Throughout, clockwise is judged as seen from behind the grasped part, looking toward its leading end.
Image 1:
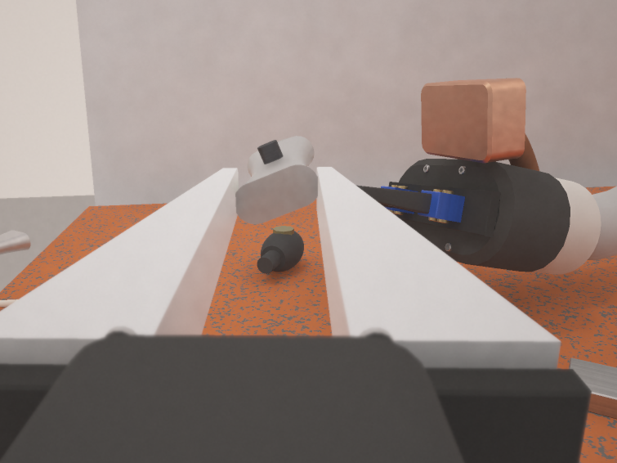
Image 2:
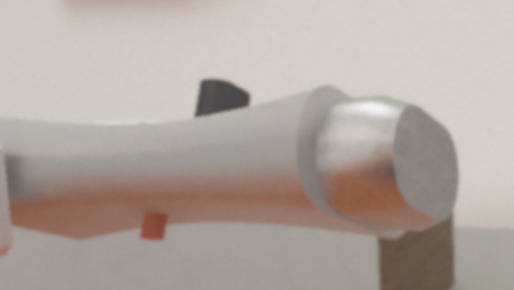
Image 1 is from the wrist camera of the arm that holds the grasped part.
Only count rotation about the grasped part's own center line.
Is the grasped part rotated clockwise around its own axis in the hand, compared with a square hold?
no
